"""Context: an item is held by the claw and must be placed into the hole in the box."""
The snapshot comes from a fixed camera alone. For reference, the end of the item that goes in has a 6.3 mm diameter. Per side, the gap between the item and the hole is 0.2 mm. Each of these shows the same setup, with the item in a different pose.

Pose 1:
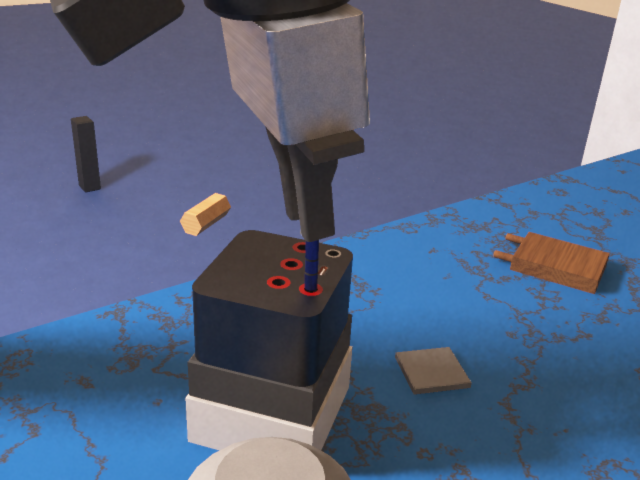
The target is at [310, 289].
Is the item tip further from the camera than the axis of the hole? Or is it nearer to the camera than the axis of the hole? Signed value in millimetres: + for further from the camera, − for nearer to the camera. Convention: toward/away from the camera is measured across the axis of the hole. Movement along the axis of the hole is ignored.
0.0
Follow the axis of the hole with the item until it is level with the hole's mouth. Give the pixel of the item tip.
[310, 289]
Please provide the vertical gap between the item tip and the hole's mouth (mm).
0.2

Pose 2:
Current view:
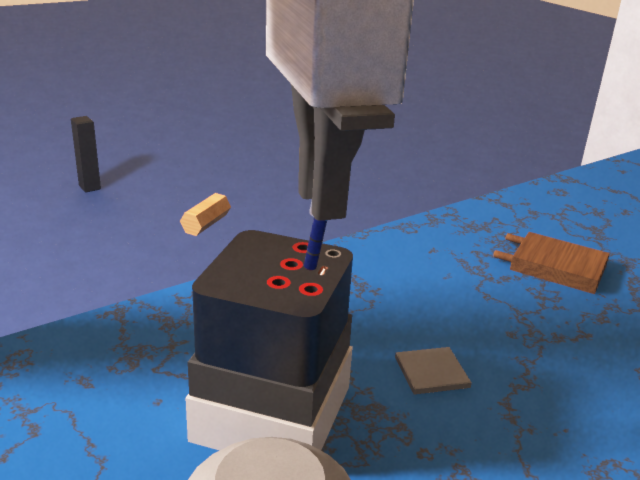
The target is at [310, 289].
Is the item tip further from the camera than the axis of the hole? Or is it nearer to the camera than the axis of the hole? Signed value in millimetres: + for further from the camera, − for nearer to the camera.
-0.4
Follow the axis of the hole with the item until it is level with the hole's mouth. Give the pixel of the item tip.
[308, 289]
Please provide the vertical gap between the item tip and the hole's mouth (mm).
12.3

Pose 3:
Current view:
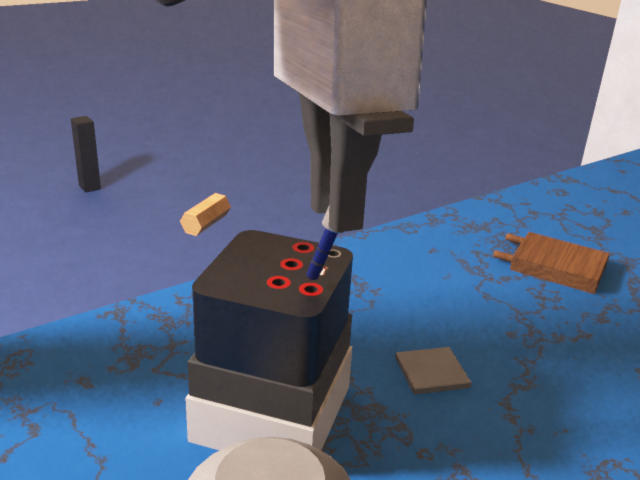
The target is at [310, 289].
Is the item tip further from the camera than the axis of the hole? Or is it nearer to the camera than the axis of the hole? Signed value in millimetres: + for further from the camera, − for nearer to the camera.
1.9
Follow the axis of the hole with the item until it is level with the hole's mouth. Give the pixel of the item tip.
[311, 287]
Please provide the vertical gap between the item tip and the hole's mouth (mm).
5.6

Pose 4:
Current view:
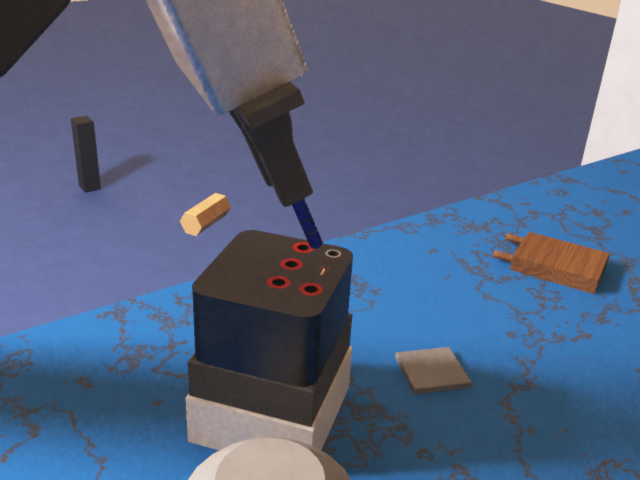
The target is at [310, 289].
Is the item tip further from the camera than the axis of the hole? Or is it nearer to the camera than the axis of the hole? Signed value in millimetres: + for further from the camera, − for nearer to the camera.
-3.9
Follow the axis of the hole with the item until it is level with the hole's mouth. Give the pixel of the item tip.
[314, 293]
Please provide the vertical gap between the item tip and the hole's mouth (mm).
26.5

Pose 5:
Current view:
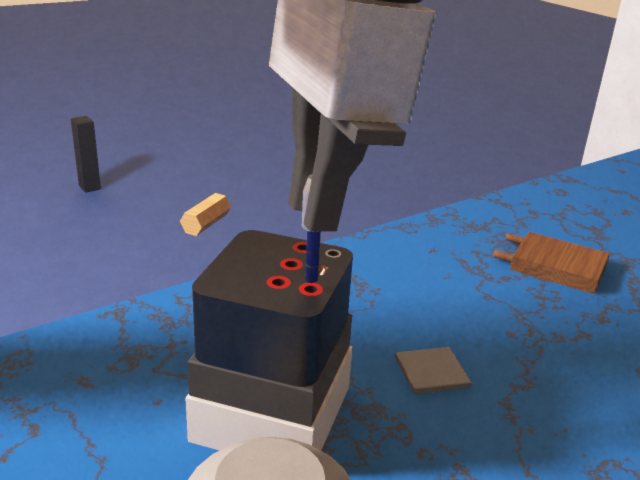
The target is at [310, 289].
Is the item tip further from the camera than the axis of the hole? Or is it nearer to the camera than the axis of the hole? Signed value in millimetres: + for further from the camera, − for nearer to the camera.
0.0
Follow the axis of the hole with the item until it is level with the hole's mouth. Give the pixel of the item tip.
[311, 289]
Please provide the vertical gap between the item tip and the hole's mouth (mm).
4.8

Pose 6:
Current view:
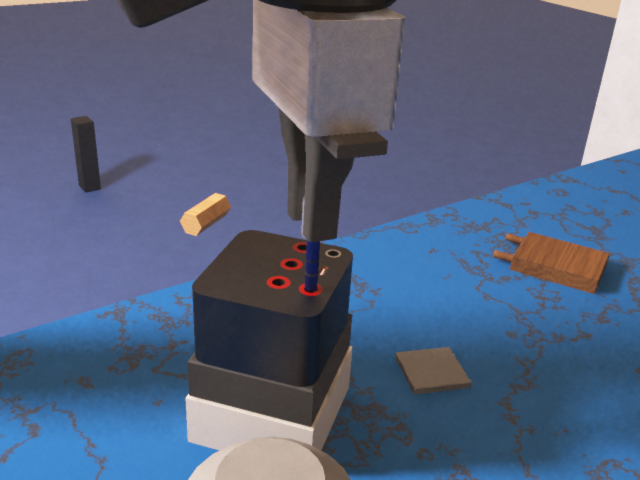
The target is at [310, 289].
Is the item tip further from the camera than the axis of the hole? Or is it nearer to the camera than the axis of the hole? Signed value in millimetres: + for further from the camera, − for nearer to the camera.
0.0
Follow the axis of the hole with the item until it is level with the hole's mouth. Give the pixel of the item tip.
[310, 289]
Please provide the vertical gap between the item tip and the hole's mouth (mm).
0.1

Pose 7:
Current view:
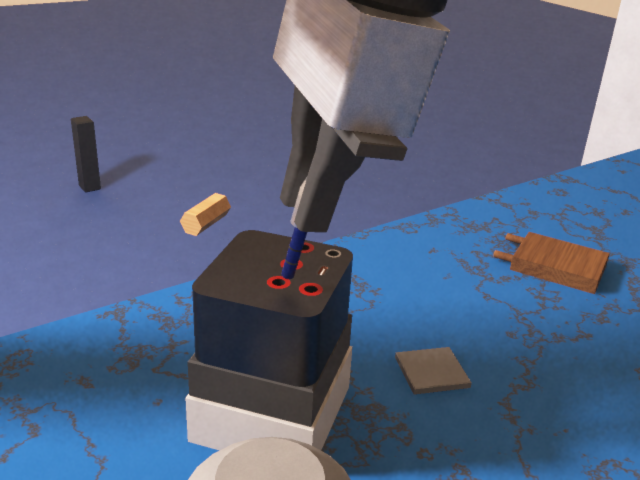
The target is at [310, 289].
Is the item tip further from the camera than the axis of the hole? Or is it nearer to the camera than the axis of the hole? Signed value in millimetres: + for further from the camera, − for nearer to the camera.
0.2
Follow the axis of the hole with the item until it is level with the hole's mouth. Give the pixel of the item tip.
[286, 288]
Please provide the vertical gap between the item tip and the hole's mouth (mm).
6.4

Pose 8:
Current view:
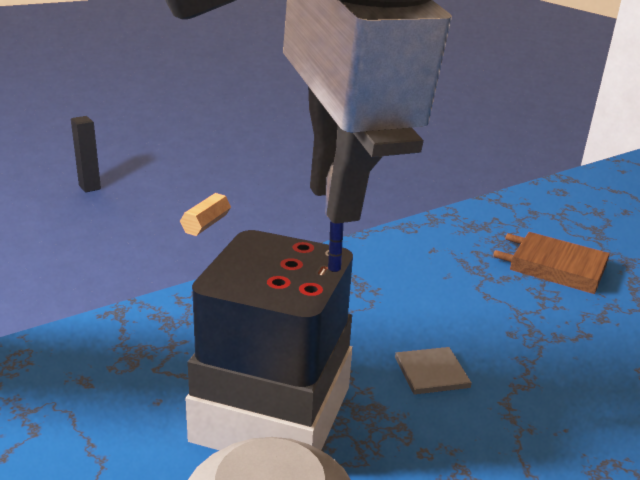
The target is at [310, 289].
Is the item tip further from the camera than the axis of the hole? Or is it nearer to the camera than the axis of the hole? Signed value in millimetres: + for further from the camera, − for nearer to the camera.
4.1
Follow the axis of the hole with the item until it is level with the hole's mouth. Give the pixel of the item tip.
[333, 286]
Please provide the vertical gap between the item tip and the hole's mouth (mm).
9.3
